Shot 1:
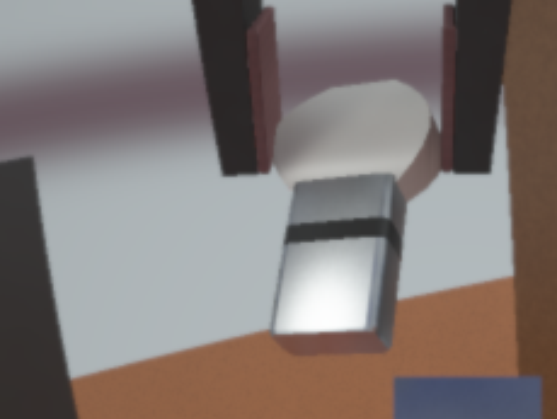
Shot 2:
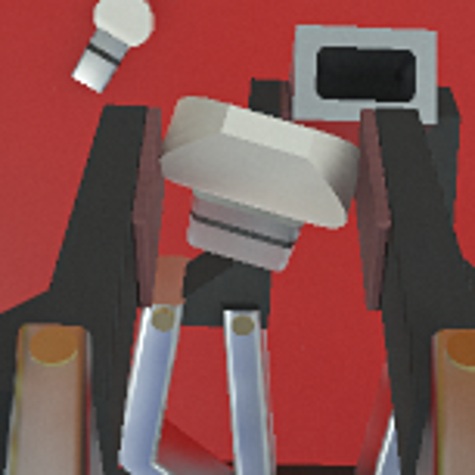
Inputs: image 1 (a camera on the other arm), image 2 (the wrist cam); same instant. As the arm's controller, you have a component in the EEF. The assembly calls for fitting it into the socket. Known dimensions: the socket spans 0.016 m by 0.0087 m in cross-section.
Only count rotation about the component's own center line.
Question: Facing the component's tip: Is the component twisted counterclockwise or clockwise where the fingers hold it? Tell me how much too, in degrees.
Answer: Counterclockwise, 16 degrees
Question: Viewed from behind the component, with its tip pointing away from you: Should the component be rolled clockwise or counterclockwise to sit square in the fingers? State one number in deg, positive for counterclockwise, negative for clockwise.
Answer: 16
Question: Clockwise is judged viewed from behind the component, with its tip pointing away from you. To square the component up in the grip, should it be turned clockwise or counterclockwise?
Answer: Counterclockwise
